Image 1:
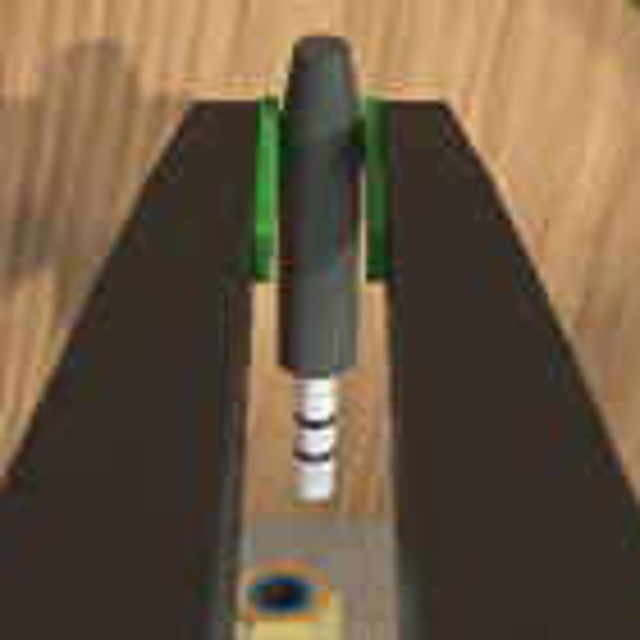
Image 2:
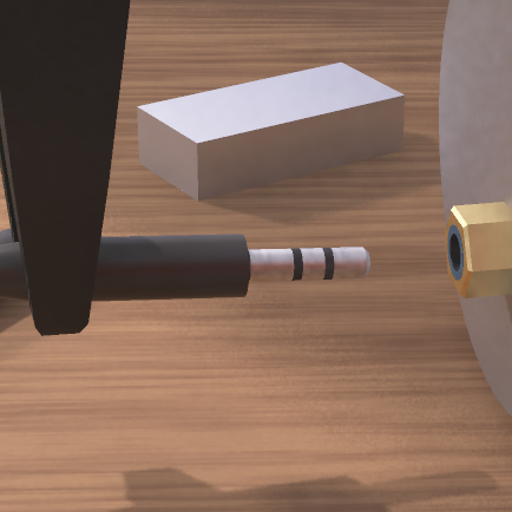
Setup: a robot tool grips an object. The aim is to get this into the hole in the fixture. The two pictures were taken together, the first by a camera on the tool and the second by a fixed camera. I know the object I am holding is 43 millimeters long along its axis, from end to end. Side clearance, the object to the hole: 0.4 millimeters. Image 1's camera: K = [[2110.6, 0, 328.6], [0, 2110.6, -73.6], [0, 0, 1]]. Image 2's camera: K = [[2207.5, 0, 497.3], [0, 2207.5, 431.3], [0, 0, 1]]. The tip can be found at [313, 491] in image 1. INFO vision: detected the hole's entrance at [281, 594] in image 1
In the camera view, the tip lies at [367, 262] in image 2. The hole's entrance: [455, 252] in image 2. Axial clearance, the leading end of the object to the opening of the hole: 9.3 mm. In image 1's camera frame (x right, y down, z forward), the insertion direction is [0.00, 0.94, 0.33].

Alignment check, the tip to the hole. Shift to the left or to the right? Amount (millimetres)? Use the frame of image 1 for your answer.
Left, 2.9 mm
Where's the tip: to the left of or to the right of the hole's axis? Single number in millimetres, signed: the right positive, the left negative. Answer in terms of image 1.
2.9
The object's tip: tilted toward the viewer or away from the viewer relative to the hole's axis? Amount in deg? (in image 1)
Away, 3.4°
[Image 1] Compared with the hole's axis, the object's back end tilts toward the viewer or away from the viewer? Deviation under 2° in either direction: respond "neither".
Toward
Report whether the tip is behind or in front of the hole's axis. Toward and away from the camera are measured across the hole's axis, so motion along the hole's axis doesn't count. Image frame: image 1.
Behind
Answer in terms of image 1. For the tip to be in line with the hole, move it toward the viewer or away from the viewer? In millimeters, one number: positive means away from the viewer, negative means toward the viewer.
-1.8
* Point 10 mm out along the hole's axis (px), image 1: [280, 496]
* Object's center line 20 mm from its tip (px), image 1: [317, 295]
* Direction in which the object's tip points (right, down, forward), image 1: [-0.02, 0.92, 0.39]
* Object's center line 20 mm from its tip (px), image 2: [188, 266]
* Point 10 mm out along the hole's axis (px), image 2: [368, 260]
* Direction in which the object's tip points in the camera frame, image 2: [0.95, -0.05, 0.29]
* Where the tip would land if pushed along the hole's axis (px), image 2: [447, 255]
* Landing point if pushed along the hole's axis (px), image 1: [314, 580]
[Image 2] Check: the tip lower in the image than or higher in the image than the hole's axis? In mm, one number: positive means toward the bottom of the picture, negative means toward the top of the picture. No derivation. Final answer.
0.3
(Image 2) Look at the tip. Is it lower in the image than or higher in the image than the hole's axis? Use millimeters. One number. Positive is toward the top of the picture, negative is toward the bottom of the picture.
-0.3
